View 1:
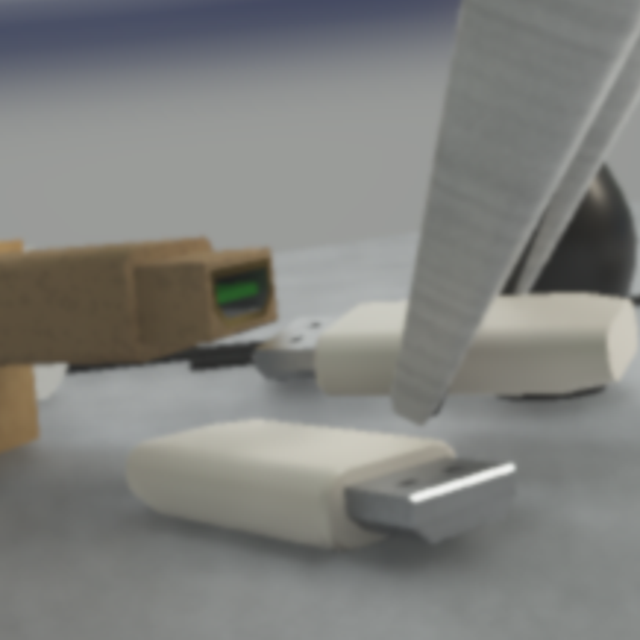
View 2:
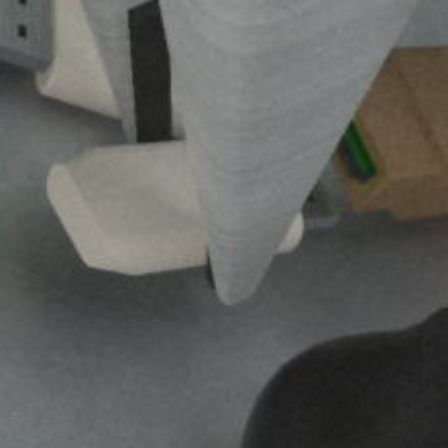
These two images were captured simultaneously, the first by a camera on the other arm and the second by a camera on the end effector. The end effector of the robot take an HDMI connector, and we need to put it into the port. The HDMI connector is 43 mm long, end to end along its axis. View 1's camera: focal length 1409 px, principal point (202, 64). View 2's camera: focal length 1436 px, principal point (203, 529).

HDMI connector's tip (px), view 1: (278, 350)
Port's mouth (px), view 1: (243, 292)
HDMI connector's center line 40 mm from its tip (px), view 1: (593, 340)
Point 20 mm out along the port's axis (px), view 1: (391, 284)
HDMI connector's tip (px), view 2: (312, 188)
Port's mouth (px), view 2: (346, 139)
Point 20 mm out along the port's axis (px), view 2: (243, 148)
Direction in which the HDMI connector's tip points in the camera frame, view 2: [0.77, -0.22, 0.59]
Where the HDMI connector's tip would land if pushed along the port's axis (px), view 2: (324, 186)
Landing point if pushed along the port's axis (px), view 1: (260, 351)

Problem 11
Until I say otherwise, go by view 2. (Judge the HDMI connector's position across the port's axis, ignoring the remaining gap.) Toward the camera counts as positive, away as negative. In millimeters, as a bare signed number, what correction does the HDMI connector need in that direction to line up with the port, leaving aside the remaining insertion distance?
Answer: 5.4

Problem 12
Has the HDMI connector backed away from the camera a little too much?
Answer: Yes

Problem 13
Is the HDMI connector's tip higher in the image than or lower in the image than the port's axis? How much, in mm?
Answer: Lower, 6.5 mm

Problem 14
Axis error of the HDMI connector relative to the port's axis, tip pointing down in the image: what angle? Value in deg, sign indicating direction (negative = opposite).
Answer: 0

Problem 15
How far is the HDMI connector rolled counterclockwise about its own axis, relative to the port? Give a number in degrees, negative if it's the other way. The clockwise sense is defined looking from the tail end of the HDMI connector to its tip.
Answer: 9

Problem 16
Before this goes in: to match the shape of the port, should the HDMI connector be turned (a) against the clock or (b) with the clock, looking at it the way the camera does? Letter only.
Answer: b
